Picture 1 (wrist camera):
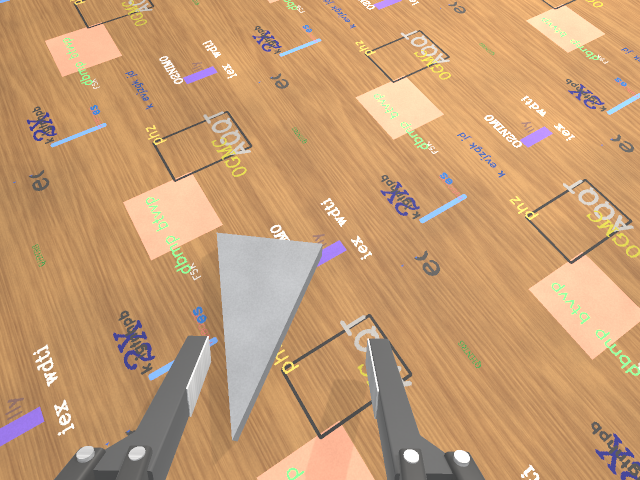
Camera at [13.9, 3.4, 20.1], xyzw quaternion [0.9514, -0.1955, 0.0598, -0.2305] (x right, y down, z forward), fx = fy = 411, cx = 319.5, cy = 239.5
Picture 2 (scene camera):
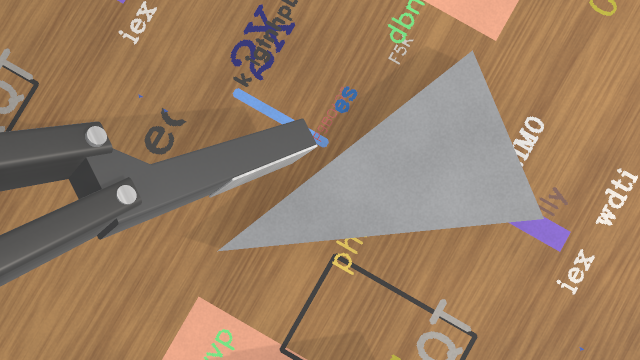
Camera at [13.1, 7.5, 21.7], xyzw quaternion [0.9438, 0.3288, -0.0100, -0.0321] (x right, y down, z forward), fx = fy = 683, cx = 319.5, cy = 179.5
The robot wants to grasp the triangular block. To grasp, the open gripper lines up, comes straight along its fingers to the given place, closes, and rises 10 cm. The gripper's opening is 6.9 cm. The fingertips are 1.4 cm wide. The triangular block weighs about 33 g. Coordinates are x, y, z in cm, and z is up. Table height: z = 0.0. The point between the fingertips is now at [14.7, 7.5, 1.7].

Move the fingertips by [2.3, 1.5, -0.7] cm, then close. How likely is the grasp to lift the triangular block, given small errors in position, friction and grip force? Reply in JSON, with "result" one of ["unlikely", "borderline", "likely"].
{"result": "unlikely"}

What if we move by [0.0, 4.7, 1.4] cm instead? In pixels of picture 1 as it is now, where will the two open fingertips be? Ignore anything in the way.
[173, 246] and [324, 249]
